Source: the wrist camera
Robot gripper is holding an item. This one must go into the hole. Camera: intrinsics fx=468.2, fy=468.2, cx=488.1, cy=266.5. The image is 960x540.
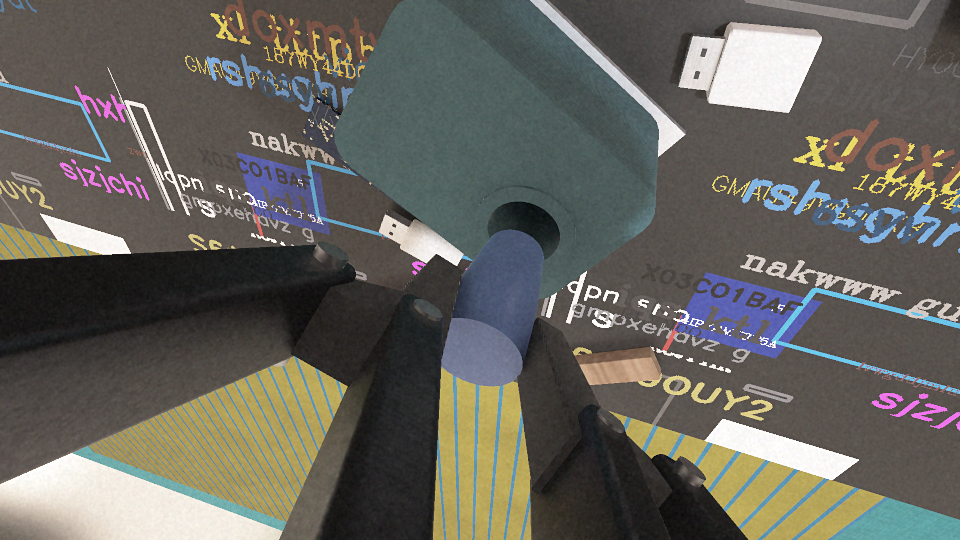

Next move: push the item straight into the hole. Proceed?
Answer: Yes. It's lined up and straight, so guide it straight in.
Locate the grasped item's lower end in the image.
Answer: (514, 254)
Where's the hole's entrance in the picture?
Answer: (523, 233)
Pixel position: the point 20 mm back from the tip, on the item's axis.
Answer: (494, 303)
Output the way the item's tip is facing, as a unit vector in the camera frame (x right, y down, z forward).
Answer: [0.29, -0.62, 0.73]
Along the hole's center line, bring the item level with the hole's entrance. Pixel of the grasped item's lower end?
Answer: (523, 233)
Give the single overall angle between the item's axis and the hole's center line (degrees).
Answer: 0
